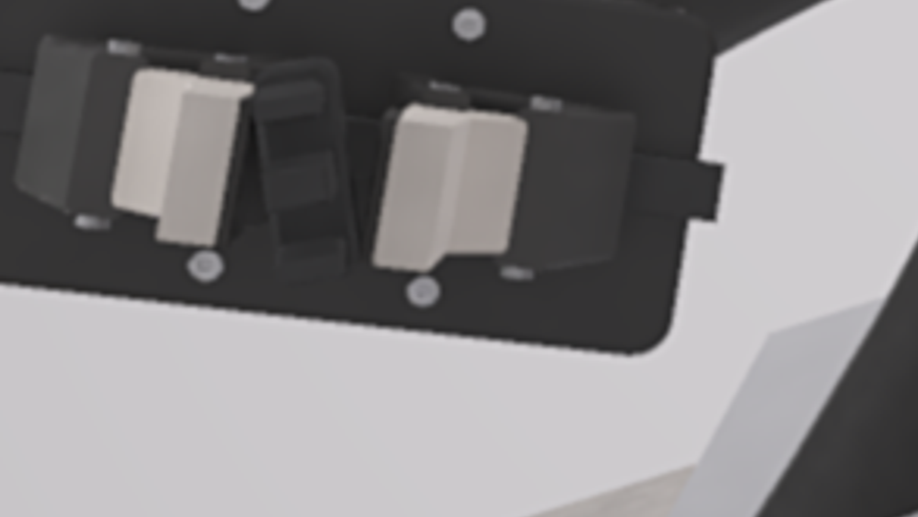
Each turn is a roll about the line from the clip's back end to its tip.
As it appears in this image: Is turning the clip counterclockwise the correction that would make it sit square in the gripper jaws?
no
